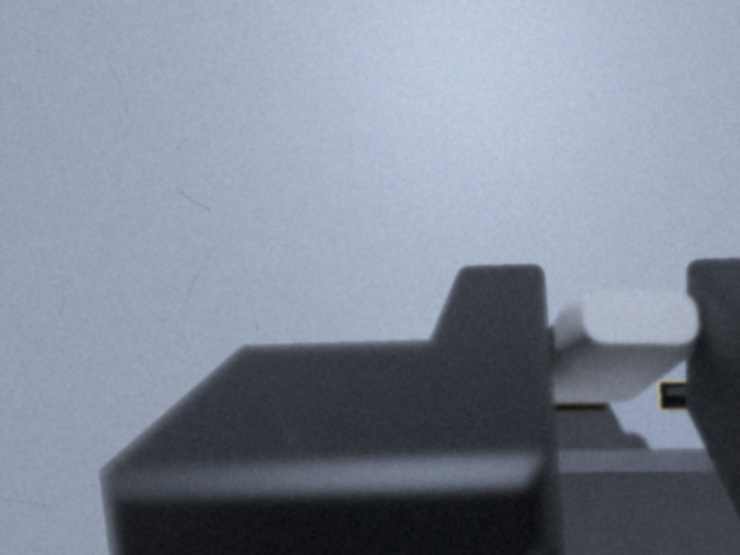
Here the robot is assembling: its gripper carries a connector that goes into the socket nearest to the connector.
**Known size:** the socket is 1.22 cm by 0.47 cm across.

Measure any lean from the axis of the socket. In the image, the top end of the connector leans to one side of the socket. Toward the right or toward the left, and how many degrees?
Toward the right, 11°
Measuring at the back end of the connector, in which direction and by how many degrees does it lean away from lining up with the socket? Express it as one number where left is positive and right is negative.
-11°
